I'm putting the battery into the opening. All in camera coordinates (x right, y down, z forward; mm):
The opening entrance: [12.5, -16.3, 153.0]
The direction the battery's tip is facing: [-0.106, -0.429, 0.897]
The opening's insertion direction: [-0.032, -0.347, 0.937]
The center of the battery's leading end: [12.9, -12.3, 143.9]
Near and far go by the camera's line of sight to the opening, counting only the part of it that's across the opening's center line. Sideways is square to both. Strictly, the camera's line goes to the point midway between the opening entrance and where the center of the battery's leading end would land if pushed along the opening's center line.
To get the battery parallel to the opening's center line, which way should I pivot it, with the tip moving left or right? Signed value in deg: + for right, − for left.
+2

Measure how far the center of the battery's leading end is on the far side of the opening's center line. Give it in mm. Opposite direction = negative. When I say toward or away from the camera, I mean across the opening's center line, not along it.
+0.6

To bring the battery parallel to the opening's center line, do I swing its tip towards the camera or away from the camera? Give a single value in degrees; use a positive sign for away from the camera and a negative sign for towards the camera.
+7
